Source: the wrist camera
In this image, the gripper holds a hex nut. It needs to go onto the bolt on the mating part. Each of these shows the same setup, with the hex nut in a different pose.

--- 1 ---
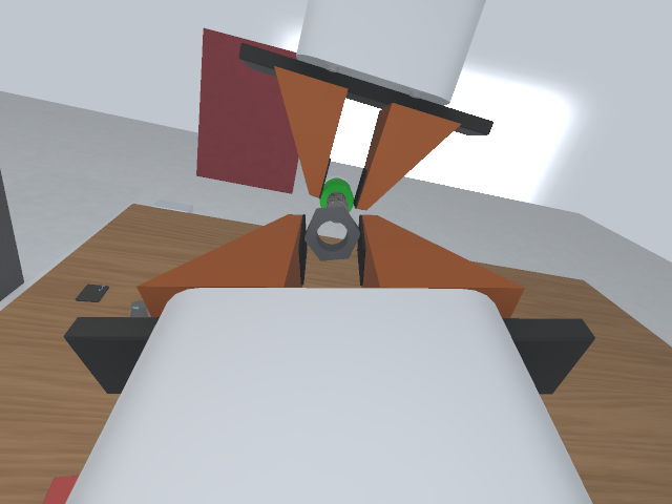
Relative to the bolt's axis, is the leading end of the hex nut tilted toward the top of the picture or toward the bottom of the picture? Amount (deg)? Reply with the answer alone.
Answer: 0°
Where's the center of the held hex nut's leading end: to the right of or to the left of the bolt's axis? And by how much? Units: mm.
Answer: Left, 2.2 mm
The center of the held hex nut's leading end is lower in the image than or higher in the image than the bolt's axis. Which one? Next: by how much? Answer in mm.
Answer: Lower, 0.1 mm
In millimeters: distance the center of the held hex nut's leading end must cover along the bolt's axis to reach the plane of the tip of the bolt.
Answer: Hard to tell from nearly end-on: probably 21 to 37 mm. A side view would settle it.

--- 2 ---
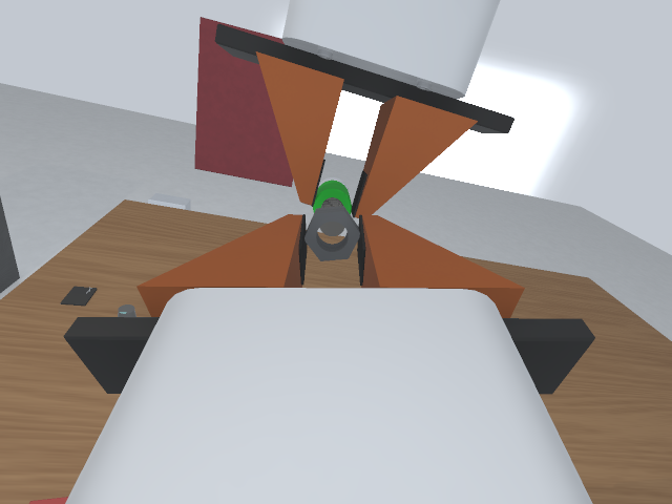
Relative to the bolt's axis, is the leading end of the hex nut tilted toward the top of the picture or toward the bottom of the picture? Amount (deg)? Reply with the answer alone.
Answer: 0°
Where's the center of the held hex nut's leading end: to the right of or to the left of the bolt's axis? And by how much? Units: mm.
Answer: 0.0 mm
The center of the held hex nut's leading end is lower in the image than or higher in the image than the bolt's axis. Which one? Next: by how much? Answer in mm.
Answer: 0.0 mm
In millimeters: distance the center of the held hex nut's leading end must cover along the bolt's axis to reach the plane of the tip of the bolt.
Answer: Hard to tell from nearly end-on: probably 1 to 14 mm. A side view would settle it.

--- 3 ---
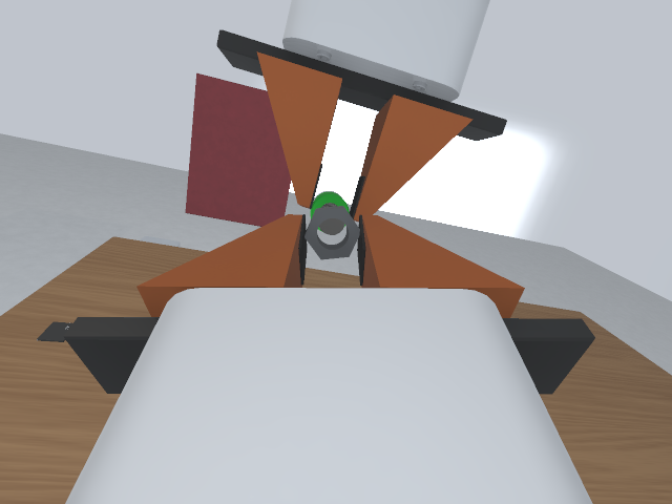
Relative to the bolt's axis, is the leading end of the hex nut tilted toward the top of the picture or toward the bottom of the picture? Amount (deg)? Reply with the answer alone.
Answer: 0°
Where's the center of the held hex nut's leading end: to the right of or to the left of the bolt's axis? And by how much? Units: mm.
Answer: Left, 0.1 mm
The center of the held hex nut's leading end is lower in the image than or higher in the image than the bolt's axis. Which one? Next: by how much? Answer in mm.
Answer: Lower, 2.2 mm
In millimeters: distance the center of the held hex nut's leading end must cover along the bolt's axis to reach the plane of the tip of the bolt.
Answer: Hard to tell from nearly end-on: probably 0 to 12 mm. A side view would settle it.

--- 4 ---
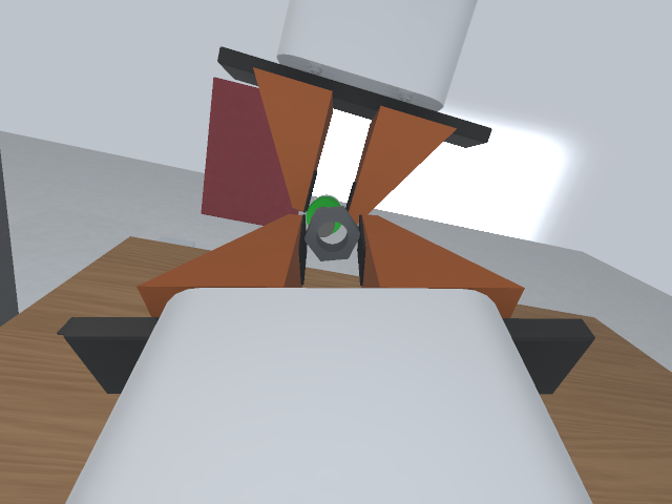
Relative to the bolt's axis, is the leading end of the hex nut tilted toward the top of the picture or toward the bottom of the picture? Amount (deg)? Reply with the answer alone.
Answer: Up, 8°
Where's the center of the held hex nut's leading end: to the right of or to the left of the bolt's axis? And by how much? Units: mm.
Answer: Right, 4.0 mm
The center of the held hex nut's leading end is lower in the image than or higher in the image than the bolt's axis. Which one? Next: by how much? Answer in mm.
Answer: 0.0 mm
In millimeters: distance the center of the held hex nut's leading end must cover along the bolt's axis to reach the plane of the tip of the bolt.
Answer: Hard to tell from nearly end-on: probably 6 to 20 mm. A side view would settle it.

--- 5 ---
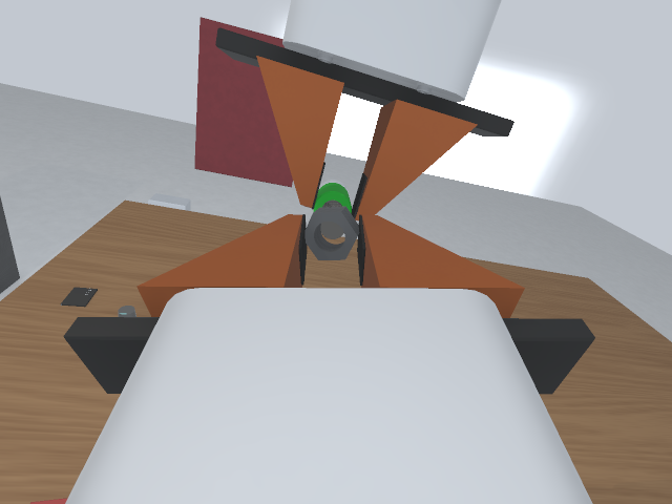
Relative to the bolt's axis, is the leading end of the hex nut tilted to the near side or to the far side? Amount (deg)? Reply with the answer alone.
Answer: 0°
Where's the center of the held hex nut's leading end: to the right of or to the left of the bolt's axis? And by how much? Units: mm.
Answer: Right, 0.9 mm
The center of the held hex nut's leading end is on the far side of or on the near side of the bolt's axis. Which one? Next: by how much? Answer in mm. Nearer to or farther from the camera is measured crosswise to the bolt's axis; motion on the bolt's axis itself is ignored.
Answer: Near side, 1.1 mm
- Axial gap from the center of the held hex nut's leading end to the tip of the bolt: 7.5 mm

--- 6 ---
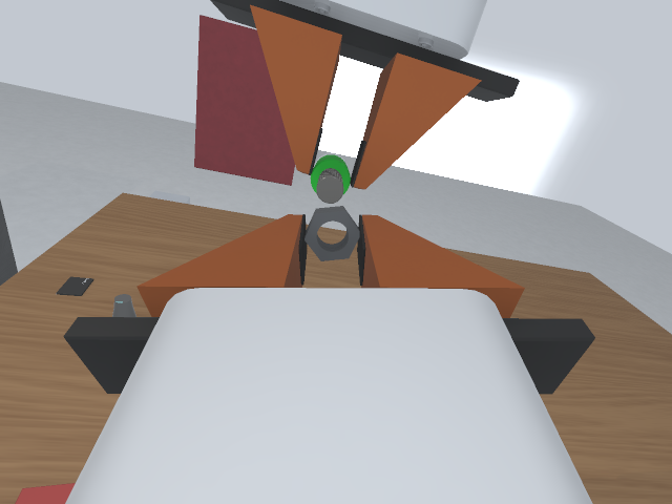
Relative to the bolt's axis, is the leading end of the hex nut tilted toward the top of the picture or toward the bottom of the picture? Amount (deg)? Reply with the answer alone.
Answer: Down, 1°
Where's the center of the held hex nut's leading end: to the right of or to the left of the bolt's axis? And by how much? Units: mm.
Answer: Right, 0.6 mm
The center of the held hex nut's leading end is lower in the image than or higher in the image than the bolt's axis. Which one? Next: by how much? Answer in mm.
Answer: Lower, 12.5 mm
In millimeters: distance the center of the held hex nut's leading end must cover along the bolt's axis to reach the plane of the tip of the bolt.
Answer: Hard to tell from nearly end-on: probably 0 to 14 mm. A side view would settle it.

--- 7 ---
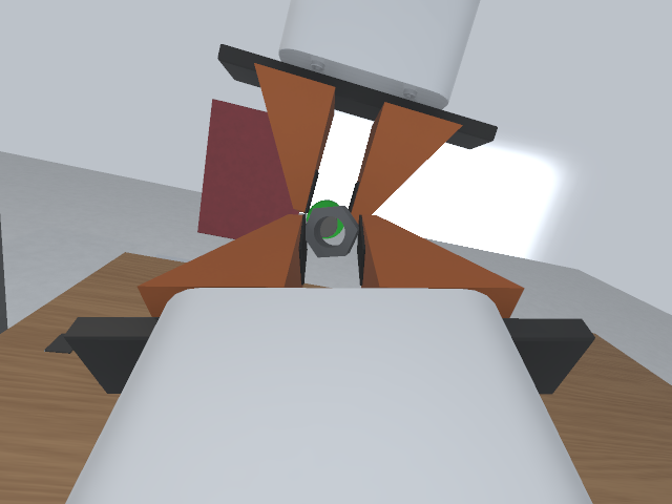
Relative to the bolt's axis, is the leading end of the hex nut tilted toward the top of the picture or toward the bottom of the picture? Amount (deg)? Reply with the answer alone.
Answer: Down, 1°
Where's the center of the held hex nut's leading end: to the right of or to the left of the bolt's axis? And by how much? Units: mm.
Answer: Right, 3.7 mm
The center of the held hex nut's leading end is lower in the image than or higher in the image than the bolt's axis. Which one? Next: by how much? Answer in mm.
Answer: Lower, 1.6 mm
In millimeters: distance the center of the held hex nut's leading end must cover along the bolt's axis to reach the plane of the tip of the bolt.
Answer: Hard to tell from nearly end-on: probably 0 to 14 mm. A side view would settle it.

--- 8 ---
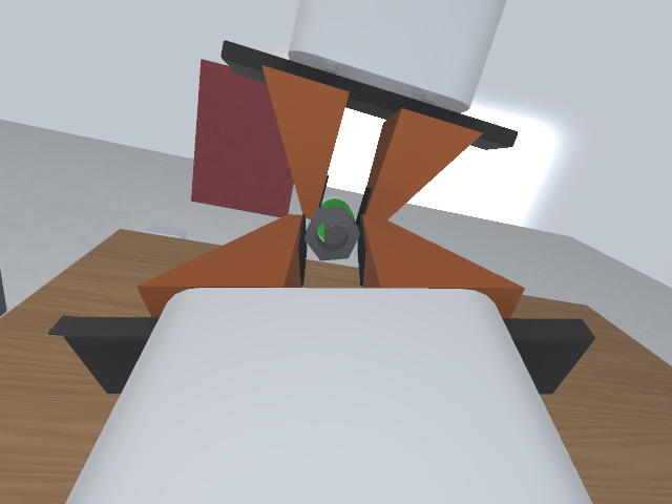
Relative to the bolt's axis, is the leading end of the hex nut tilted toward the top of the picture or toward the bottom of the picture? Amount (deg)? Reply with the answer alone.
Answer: Up, 3°
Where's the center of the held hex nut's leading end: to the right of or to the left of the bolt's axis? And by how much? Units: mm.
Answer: Left, 1.9 mm
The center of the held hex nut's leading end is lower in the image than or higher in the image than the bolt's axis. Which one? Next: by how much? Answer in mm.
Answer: Higher, 3.1 mm
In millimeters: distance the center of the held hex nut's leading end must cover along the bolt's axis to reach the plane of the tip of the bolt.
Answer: Hard to tell from nearly end-on: probably 0 to 9 mm. A side view would settle it.
